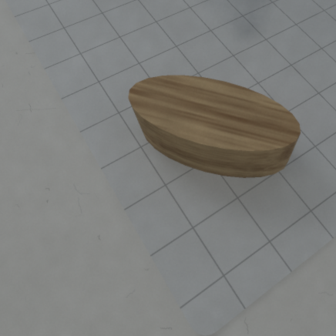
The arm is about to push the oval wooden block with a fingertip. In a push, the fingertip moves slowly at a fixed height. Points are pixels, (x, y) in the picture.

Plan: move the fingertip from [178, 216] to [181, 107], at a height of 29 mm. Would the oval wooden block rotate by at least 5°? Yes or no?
Yes

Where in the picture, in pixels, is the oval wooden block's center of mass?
[214, 128]

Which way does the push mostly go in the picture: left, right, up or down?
up
